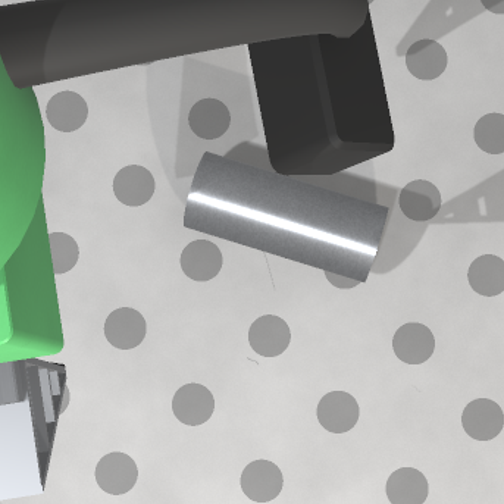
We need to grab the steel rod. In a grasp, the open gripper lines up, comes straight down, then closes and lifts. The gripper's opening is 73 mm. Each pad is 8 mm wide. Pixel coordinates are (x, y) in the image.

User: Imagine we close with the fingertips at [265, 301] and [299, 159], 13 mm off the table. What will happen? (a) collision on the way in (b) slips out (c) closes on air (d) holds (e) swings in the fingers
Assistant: d
